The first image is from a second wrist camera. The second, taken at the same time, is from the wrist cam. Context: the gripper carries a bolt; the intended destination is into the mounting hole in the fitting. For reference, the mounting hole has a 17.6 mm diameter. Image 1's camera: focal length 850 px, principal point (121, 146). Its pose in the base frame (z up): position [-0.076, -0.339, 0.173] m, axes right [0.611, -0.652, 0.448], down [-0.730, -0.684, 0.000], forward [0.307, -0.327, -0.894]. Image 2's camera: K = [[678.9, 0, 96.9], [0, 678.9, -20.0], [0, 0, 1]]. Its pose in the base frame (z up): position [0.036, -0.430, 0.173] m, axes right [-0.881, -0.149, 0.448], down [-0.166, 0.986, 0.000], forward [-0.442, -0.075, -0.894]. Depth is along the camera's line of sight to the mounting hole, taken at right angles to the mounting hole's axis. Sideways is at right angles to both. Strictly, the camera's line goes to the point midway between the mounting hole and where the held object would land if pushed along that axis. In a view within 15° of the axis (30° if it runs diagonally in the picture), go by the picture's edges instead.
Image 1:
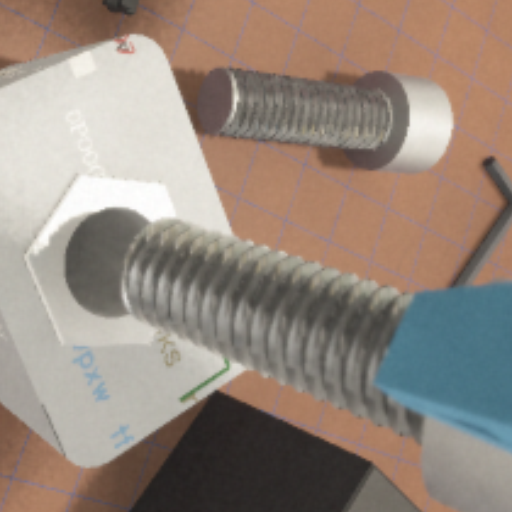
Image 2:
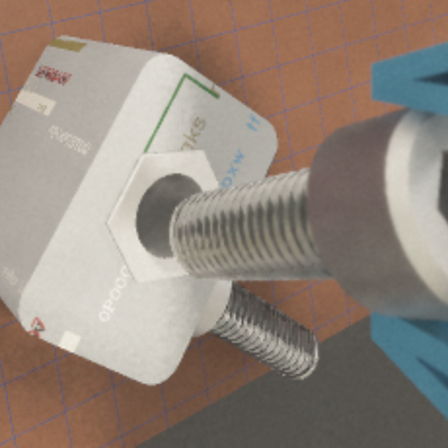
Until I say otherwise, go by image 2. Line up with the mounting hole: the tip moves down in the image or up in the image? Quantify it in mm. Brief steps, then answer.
Tip at (203, 236), mounting hole at (172, 215)
Gap along the axis ≈ 12.1 mm
Pushed straight in, it lands at (169, 216)
Its miss has a component of 1.9 px down in the image
Scale that way ≈ 4.96 px/mm
Offset = 1.9 / 4.96 = 0.4 mm
Final answer: 0.4 mm up
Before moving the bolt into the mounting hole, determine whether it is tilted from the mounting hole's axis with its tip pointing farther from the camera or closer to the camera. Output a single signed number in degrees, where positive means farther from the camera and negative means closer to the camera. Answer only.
14
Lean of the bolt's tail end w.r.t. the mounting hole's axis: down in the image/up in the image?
up
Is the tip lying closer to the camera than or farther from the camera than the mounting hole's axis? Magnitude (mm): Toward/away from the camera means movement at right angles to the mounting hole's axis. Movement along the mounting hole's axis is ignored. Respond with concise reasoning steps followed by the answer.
Image 2: tip at (203, 236), mounting hole at (172, 215)
Image 1: tip at (155, 268), mounting hole at (115, 262)
Let g be the gap along the axis, d the offset away from image 2's camera, and s the offset downward in image 2
s ≈ 0.4 mm
In image 2 it looks 6.9 mm out along the axis: 0.61 g + 0.79 d = 6.9
In image 1 it looks 5.7 mm out along the axis: 0.46 g - 0.67 d - 0.58 s = 5.7
Solving: g = 12.1 mm, d = -0.6 mm
Final answer: 0.6 mm closer
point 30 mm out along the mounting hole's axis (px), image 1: (221, 291)
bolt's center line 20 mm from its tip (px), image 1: (270, 311)
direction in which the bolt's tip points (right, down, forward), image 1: [-0.71, -0.18, 0.68]
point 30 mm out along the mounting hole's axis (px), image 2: (269, 270)
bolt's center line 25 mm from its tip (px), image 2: (284, 226)
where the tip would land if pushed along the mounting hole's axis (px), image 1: (117, 258)
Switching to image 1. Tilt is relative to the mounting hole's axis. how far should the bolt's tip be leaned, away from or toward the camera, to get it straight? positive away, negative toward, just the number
+22°
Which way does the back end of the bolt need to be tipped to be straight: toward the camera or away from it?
The back end needs to be tipped toward the camera.
